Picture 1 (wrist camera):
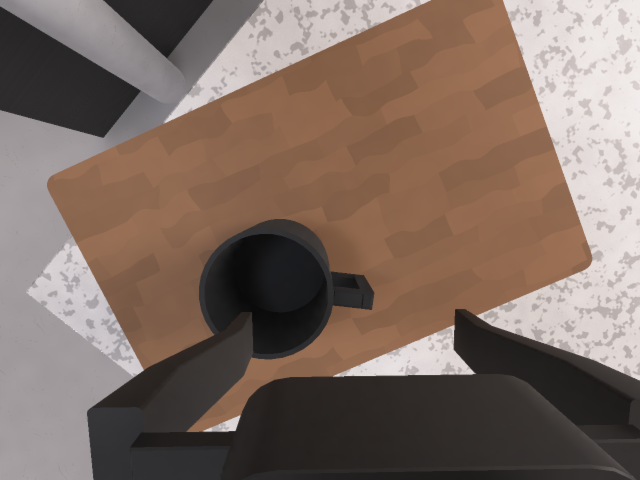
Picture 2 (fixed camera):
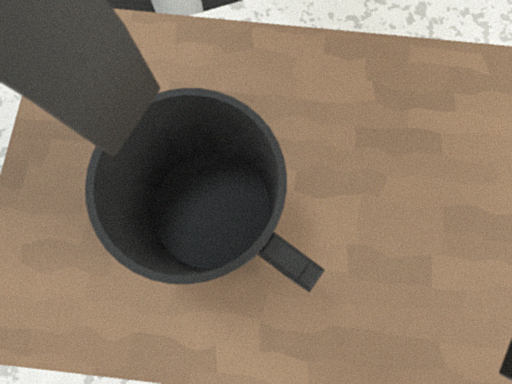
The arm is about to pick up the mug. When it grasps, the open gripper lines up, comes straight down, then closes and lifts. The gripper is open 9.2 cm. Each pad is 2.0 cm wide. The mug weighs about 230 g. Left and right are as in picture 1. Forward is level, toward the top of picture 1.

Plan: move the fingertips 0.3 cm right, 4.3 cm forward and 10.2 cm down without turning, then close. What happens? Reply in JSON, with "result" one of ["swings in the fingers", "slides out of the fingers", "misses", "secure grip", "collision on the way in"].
{"result": "collision on the way in"}
